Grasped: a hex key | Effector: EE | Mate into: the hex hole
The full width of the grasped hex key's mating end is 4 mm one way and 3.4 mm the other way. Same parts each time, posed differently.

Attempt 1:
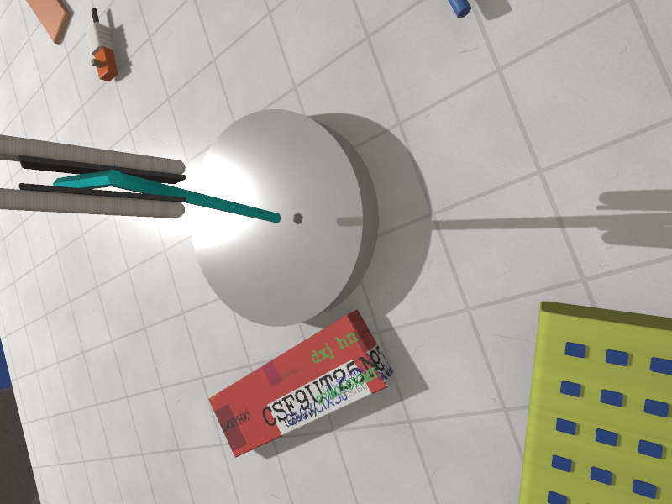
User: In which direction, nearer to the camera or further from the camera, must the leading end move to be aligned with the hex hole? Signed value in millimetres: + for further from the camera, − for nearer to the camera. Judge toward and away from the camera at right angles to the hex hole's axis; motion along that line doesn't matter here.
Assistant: 0
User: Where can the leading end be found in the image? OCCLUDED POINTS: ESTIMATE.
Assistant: (277, 218)
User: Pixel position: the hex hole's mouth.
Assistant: (298, 218)
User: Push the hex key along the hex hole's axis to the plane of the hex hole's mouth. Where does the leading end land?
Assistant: (298, 218)

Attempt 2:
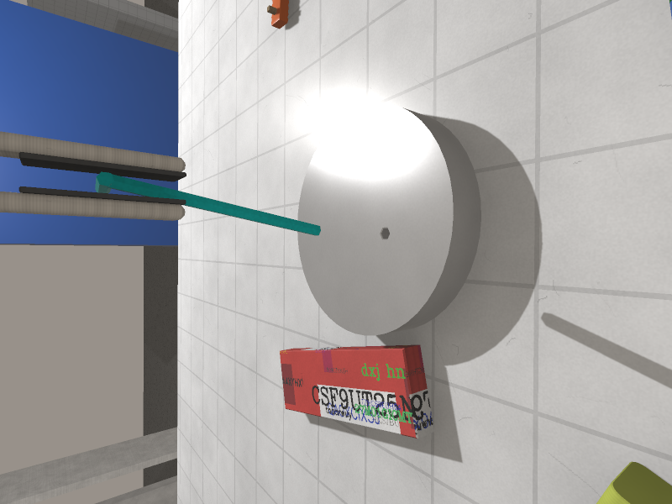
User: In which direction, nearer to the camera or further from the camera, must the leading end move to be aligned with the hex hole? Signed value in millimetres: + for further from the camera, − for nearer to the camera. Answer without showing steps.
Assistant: -4
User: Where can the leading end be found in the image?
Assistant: (318, 231)
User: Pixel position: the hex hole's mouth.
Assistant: (384, 233)
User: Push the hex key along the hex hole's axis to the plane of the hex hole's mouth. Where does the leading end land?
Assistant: (378, 233)

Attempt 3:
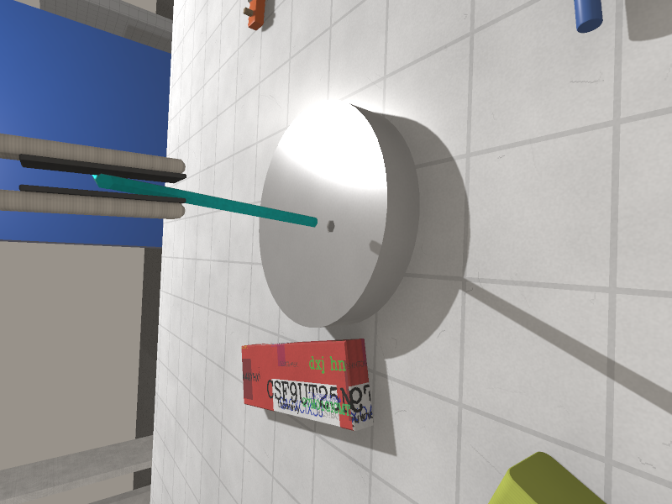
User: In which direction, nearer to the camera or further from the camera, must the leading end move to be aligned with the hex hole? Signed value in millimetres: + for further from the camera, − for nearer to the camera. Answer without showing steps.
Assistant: 8
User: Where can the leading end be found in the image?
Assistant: (315, 222)
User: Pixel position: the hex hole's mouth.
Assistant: (330, 226)
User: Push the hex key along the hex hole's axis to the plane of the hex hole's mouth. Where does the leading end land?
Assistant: (343, 225)

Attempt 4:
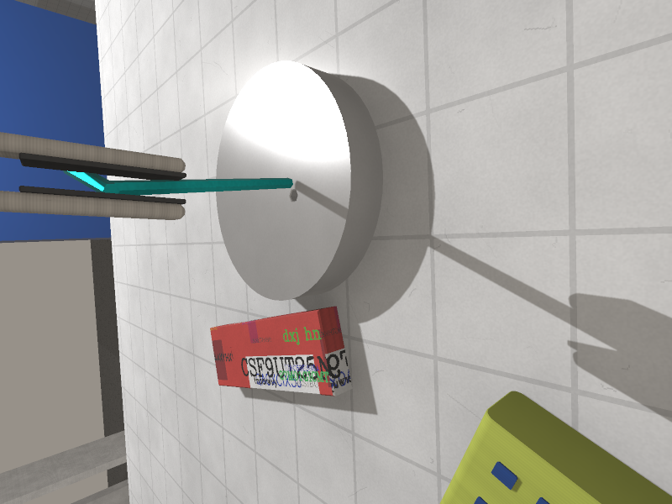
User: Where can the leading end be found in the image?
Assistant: (289, 182)
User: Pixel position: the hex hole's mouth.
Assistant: (293, 195)
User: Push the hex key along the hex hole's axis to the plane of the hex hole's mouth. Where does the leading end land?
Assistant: (293, 183)

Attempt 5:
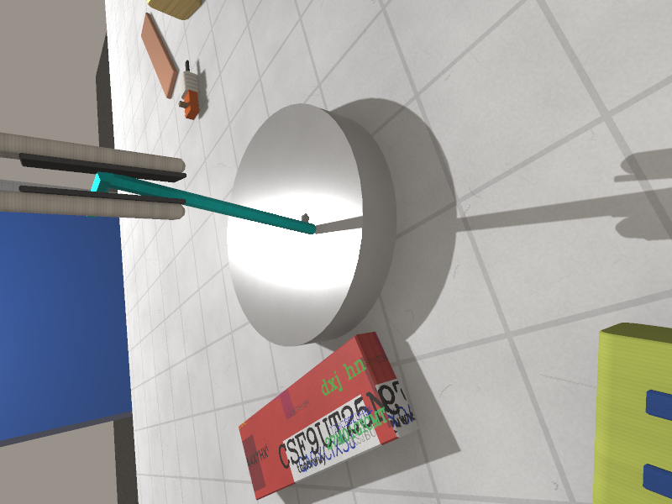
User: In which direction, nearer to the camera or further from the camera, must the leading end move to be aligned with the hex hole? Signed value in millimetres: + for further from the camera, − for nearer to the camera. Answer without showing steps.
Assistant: 6
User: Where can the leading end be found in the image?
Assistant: (313, 229)
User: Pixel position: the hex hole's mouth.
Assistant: (304, 220)
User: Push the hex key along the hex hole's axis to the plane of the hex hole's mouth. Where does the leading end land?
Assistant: (314, 229)

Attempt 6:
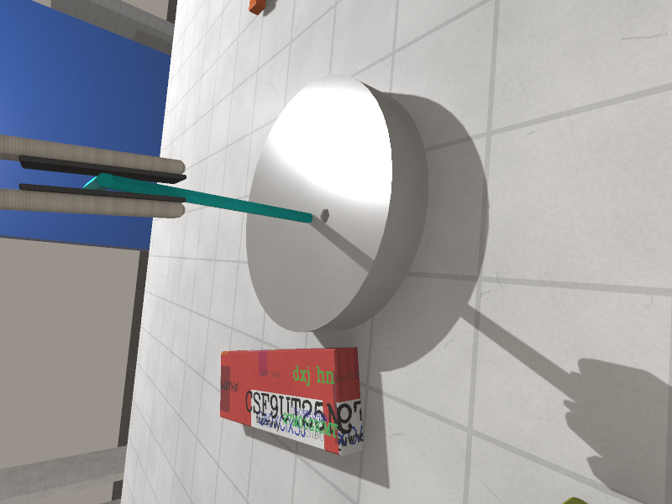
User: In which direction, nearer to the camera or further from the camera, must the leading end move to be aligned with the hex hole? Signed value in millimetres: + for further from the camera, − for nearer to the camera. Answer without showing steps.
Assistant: -8
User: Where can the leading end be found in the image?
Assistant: (310, 218)
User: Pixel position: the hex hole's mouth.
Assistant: (324, 216)
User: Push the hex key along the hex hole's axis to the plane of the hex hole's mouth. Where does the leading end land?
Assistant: (310, 218)

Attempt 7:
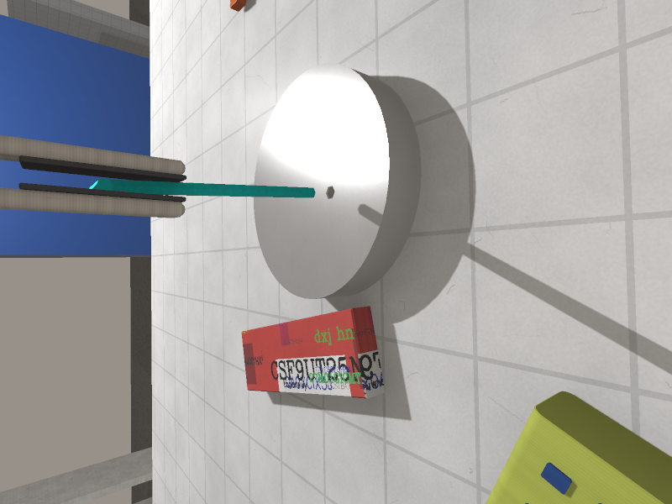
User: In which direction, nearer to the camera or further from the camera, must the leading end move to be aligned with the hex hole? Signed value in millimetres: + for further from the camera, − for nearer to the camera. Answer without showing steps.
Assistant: 4
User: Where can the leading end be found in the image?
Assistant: (312, 192)
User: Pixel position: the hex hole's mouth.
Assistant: (330, 192)
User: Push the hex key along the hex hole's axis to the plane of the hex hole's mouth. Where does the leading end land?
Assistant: (336, 195)

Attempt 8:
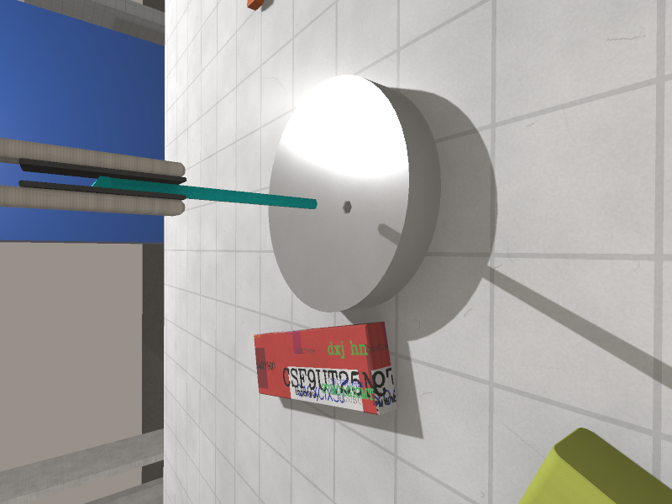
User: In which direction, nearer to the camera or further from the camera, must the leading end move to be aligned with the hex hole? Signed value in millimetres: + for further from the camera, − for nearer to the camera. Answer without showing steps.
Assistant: 0
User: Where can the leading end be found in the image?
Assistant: (314, 204)
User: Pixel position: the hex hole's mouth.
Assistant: (347, 207)
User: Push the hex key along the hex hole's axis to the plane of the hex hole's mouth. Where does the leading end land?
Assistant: (347, 207)
